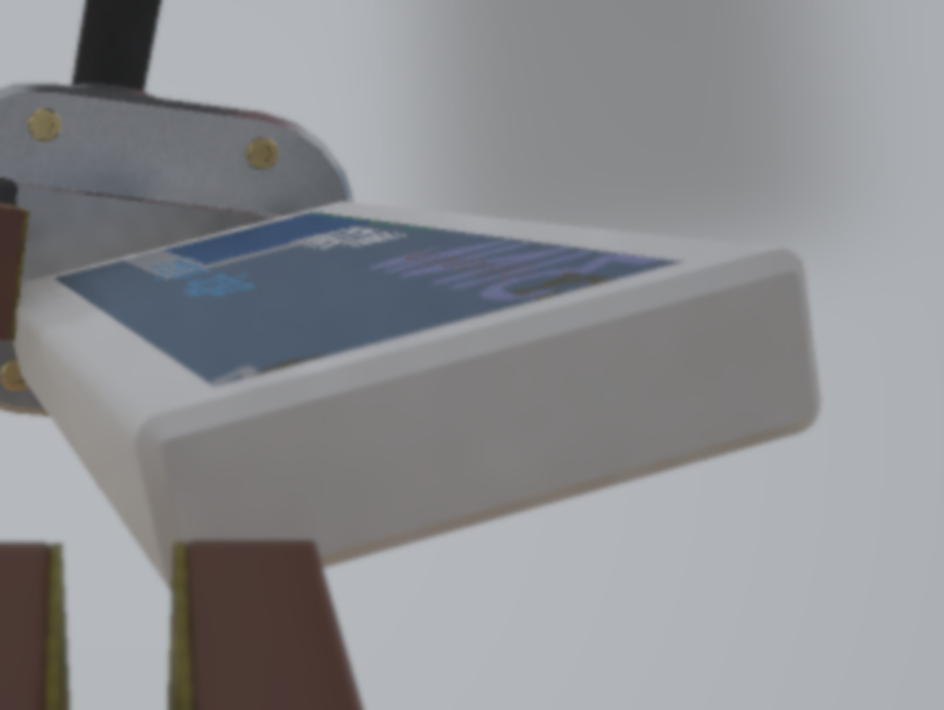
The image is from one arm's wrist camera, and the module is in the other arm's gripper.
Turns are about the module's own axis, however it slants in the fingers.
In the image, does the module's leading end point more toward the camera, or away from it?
Toward
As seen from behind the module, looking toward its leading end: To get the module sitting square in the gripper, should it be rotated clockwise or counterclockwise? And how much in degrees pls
20° counterclockwise
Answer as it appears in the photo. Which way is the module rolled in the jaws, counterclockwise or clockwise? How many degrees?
20° counterclockwise
